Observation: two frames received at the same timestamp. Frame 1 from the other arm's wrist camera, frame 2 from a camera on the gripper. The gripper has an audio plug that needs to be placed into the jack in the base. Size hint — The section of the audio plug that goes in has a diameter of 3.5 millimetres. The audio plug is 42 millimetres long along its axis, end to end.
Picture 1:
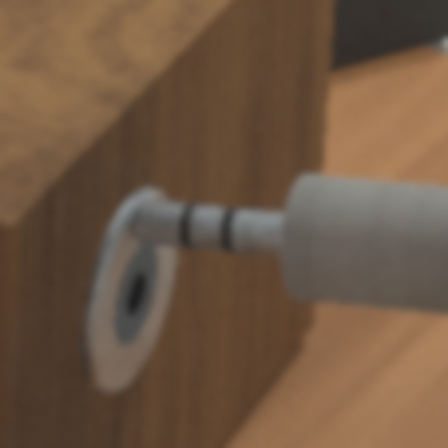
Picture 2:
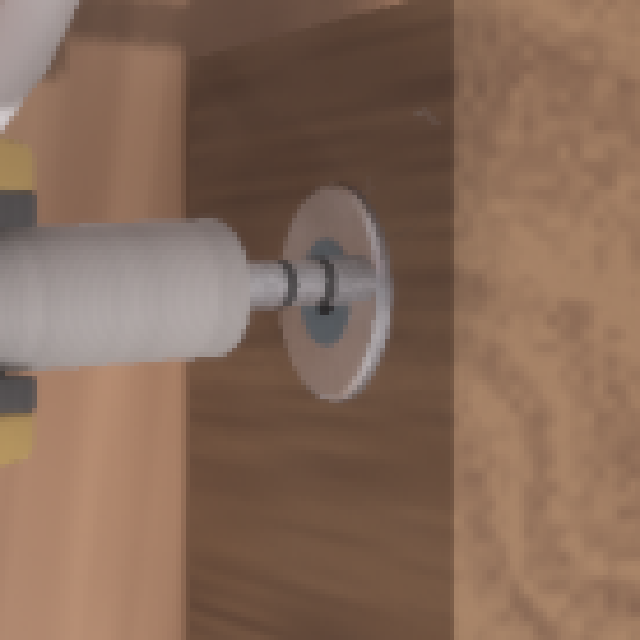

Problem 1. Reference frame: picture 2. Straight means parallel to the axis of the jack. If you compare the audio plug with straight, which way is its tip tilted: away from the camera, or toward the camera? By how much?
Away from the camera, 8 degrees
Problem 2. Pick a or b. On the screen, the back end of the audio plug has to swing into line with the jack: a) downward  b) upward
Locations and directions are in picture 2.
b
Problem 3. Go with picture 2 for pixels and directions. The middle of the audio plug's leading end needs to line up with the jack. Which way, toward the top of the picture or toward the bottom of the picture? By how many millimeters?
1 mm down
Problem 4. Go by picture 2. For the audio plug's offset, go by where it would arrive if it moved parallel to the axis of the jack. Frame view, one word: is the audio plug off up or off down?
up
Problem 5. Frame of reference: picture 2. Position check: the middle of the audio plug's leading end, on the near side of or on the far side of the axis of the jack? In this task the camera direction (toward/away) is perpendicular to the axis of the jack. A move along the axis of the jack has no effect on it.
Near side
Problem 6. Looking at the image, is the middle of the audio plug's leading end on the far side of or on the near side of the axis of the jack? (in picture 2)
Near side
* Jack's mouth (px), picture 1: (136, 293)
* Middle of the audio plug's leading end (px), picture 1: (137, 221)
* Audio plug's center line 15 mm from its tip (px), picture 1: (313, 238)
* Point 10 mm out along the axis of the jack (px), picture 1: (249, 324)
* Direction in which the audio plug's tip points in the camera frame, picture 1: [-0.93, -0.06, 0.37]
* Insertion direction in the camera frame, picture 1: [-0.91, -0.21, 0.36]
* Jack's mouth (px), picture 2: (325, 292)
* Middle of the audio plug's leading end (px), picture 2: (367, 278)
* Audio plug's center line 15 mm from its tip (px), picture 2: (200, 288)
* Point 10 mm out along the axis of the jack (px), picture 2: (210, 291)
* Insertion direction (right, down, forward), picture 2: [0.93, 0.00, 0.37]
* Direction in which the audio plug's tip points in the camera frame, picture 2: [0.87, -0.05, 0.50]
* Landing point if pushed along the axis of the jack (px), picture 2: (371, 278)
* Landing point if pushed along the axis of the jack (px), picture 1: (133, 220)
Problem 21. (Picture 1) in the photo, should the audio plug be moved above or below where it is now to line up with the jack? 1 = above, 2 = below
2
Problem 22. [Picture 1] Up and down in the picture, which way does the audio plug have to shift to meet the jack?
Down
